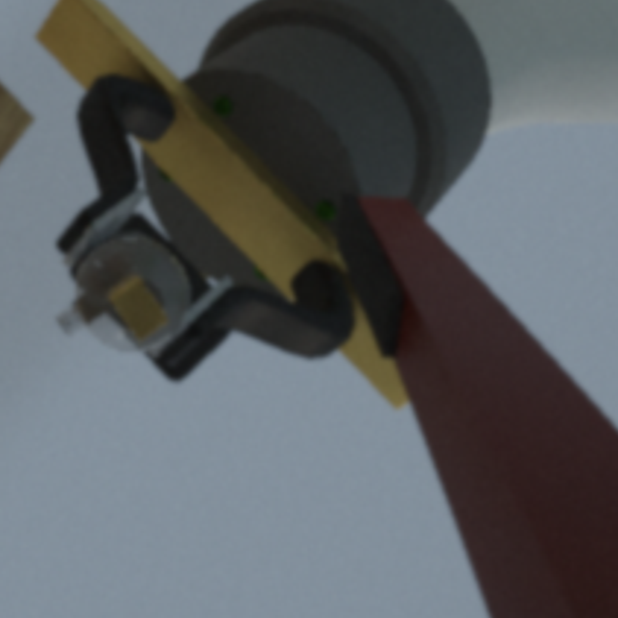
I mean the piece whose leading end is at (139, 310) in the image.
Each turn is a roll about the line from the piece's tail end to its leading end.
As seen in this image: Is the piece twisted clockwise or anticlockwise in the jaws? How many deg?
clockwise, 8.2 deg
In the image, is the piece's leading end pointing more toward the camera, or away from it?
toward
